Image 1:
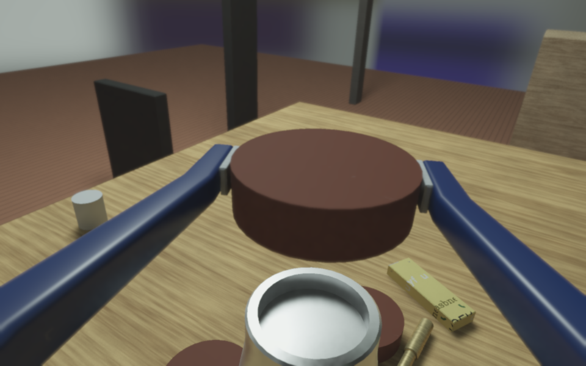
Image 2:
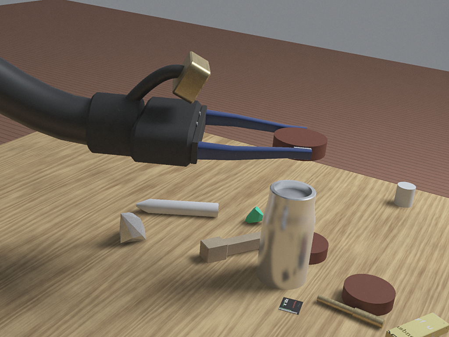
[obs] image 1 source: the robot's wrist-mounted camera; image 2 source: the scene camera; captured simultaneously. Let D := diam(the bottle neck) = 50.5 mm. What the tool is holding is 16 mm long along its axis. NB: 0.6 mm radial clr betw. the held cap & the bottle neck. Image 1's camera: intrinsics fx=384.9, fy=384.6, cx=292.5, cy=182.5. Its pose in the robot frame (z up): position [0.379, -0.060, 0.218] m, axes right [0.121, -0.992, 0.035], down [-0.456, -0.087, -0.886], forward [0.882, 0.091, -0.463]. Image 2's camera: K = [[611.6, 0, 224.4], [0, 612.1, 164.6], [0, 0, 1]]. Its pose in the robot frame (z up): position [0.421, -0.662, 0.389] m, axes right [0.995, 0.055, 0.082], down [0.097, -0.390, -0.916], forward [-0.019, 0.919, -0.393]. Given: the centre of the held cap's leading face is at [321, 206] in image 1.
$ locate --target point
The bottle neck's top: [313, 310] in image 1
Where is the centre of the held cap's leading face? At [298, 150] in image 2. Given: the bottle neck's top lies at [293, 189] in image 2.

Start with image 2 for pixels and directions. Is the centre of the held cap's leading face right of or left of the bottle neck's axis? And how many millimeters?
0 mm
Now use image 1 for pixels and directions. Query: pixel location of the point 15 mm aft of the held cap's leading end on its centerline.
[324, 163]
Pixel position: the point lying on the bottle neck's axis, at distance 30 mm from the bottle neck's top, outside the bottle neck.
[318, 245]
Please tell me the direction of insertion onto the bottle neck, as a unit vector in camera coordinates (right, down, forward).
[-0.04, 0.89, 0.46]
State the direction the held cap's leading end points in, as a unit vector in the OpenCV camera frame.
[-0.03, 0.89, 0.46]
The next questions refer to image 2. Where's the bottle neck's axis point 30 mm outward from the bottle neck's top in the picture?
[296, 163]
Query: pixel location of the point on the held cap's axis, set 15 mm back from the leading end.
[300, 137]
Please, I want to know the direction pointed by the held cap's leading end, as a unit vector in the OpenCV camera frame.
[-0.08, 0.92, 0.39]
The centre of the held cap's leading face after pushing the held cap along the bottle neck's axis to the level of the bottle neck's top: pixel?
[293, 189]
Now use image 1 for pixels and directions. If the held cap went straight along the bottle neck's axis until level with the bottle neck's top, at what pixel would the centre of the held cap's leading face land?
[313, 310]
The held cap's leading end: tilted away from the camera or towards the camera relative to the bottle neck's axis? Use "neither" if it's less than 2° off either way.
neither
